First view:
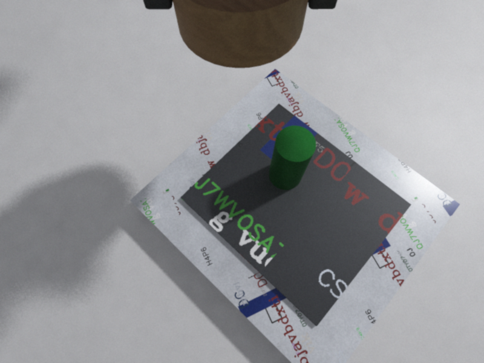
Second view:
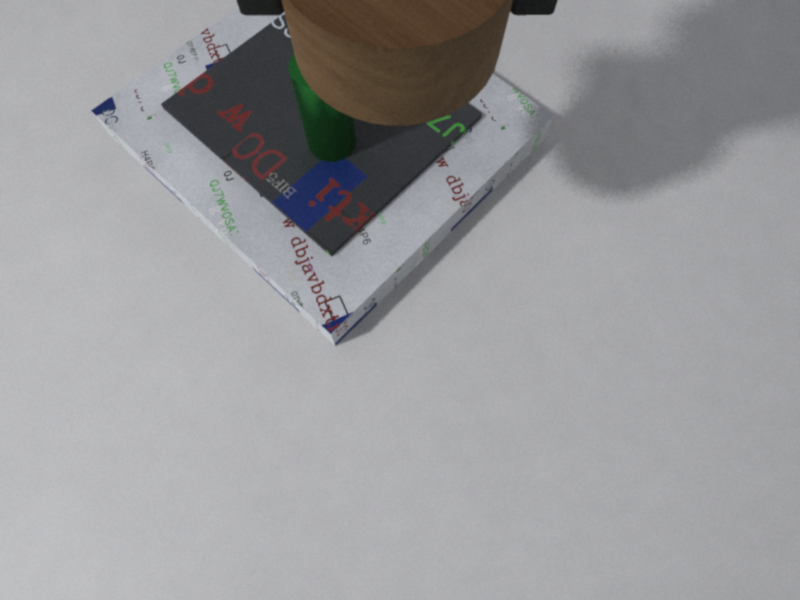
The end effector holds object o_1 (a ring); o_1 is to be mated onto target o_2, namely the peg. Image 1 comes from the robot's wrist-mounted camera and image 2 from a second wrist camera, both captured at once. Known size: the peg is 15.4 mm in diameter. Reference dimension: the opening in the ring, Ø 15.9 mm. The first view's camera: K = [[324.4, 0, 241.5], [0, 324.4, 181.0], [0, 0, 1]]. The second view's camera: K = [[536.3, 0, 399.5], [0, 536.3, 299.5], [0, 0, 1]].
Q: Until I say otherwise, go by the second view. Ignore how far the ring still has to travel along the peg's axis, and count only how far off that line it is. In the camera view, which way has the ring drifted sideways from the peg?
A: To the right
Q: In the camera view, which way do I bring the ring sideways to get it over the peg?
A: To the left
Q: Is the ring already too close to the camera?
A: Yes
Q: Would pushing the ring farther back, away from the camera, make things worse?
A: No
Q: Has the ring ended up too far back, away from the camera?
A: No
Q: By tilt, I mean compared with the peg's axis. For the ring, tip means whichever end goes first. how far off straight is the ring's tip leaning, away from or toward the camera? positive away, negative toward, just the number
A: +3°
